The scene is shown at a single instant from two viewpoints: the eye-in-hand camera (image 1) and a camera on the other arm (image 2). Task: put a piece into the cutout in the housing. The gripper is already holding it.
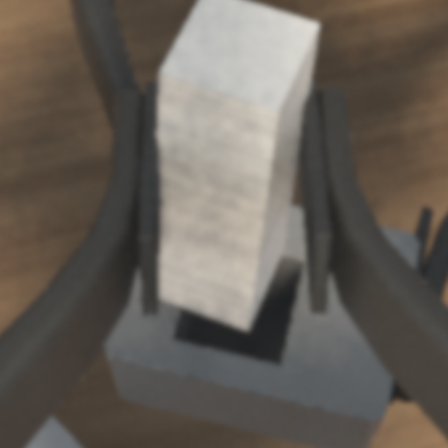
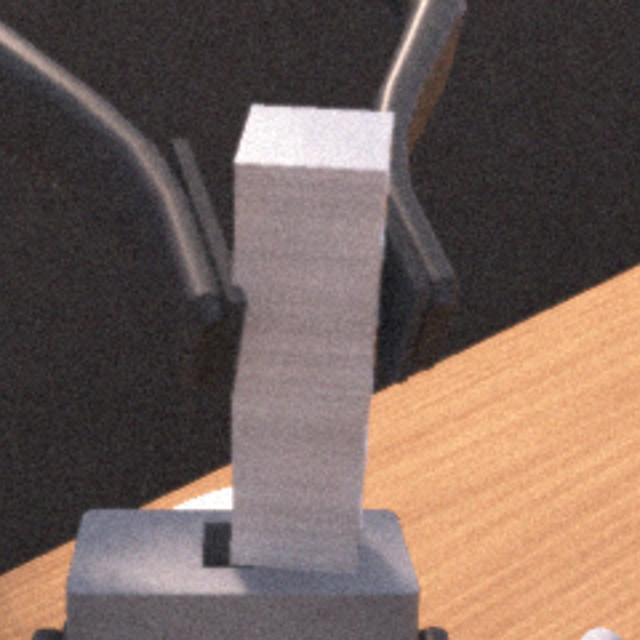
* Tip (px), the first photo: (218, 272)
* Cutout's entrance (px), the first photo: (239, 299)
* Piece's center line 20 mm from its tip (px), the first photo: (226, 187)
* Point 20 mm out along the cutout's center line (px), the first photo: (240, 254)
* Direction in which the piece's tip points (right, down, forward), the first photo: [-0.04, 0.63, 0.78]
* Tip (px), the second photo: (298, 532)
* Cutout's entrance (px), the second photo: (267, 543)
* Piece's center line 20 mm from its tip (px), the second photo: (305, 382)
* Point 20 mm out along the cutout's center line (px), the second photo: (269, 378)
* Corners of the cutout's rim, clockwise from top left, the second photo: (203, 521), (327, 521), (335, 567), (202, 567)
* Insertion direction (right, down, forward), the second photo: [0.00, 0.91, 0.42]
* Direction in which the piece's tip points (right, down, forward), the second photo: [0.00, 0.76, 0.65]
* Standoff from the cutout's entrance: 2 mm
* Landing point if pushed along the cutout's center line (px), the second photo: (298, 550)
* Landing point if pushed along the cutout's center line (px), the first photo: (218, 277)

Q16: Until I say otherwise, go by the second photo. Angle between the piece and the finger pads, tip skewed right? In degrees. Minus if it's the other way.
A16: 3.3

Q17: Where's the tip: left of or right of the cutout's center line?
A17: Right

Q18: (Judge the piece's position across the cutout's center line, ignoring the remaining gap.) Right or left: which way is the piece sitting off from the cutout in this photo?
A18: right

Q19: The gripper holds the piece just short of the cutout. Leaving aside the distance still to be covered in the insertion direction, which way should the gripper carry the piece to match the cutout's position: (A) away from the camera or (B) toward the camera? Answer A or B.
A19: A

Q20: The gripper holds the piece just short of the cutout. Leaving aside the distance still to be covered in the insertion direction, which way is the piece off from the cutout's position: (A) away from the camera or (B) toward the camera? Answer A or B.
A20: B

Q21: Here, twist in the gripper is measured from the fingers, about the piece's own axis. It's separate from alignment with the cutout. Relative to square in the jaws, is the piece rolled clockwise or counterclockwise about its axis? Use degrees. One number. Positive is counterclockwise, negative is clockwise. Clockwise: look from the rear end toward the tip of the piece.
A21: -21.7

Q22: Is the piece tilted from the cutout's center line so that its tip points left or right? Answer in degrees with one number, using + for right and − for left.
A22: -0.9

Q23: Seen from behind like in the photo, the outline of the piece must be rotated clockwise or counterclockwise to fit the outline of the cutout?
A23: counterclockwise

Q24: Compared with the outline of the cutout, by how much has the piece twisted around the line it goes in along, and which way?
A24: Clockwise, 7.6°.

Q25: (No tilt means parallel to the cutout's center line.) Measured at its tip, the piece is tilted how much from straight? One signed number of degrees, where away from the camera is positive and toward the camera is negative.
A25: +15.7°

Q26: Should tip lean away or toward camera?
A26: toward

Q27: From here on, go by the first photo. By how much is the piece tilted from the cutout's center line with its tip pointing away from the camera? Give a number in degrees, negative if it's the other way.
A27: -15.3

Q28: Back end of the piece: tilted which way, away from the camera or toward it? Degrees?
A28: Away from the camera, 15.3°

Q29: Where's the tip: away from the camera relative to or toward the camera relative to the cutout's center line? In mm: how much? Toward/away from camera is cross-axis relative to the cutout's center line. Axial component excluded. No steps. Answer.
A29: 3 mm away

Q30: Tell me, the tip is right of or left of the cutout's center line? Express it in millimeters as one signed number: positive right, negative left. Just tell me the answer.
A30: -3

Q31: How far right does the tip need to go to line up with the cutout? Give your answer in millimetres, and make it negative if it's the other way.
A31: 3
